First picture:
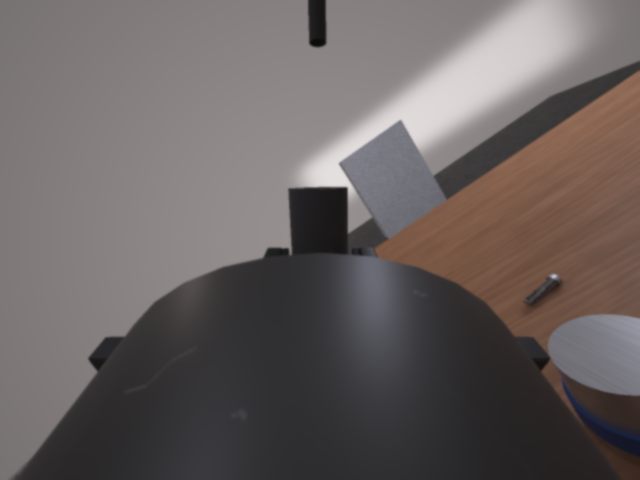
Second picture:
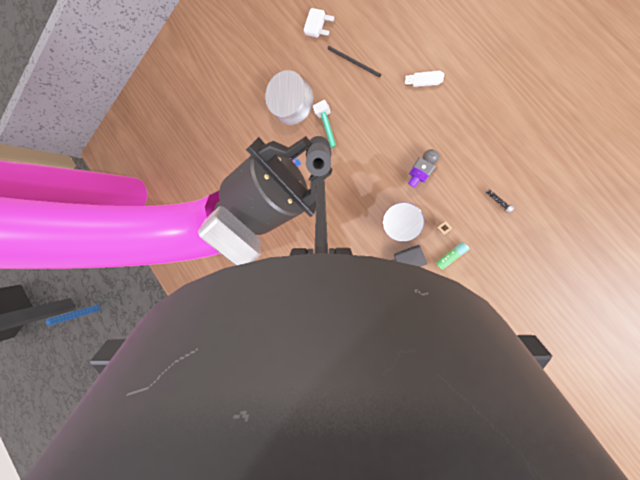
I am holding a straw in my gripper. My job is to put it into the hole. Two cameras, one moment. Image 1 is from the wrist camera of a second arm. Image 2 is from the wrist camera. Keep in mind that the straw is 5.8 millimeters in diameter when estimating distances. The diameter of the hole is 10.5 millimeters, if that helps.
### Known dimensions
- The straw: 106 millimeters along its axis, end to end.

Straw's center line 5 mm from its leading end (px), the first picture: (317, 25)
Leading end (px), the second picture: (320, 182)
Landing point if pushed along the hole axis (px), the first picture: (321, 187)
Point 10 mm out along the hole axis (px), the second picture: (318, 167)
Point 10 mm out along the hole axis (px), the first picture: (317, 159)

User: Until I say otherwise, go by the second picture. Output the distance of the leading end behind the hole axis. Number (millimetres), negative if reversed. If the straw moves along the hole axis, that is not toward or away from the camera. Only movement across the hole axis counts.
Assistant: 0.1
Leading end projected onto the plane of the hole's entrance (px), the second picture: (320, 163)
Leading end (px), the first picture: (317, 43)

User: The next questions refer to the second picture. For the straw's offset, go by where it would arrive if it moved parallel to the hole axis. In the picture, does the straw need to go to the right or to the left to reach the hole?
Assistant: It needs to go to the left.

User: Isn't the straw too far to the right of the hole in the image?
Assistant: Yes
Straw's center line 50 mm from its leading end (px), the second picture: (320, 214)
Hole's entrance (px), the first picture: (318, 187)
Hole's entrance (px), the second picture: (318, 163)

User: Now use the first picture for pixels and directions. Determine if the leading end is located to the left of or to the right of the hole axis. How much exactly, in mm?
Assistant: Right, 1.2 mm

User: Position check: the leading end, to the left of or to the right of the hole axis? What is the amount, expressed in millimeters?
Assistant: Right, 1.2 mm
